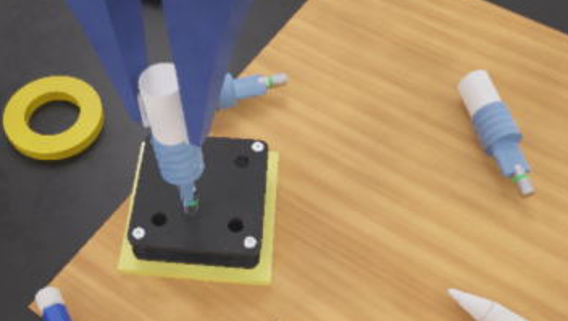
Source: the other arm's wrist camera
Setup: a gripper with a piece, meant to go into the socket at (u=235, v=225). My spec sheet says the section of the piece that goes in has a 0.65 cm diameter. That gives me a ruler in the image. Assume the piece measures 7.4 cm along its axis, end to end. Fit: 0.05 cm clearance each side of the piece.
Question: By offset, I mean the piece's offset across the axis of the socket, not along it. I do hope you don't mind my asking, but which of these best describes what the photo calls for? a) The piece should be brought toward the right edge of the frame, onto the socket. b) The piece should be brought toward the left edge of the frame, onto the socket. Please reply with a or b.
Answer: a
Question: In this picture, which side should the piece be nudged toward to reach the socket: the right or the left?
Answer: It should be nudged toward the right.
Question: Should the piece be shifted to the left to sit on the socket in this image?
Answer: No
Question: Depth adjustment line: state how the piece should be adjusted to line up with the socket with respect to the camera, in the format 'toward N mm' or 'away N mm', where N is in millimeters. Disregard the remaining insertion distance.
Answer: toward 8.4 mm
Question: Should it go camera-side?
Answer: Yes.
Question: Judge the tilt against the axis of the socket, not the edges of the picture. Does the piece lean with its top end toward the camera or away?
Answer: away
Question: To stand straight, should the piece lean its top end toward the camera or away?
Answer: toward
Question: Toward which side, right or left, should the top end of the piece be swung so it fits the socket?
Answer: right
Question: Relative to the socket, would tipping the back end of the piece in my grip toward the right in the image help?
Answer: Yes
